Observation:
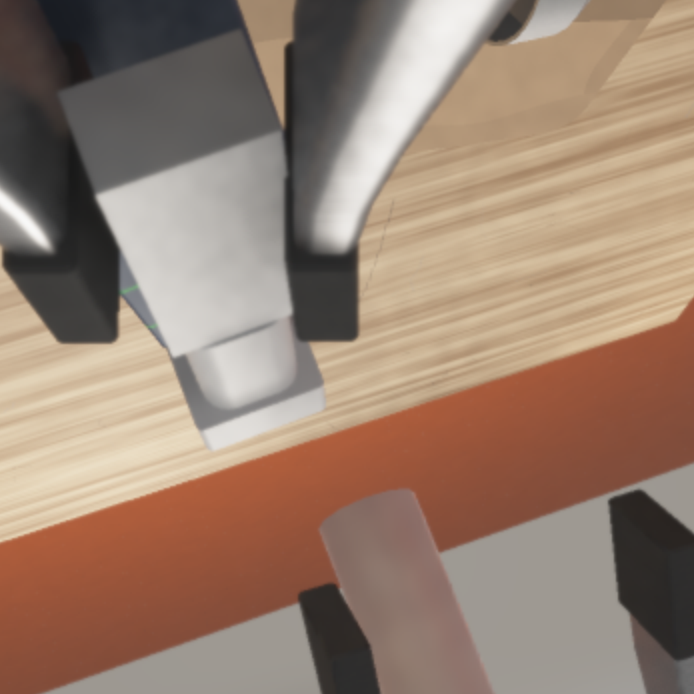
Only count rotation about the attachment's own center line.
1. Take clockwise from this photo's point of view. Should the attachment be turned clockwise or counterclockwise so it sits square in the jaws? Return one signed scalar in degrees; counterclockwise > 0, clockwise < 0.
-20
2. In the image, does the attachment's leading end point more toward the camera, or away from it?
Away
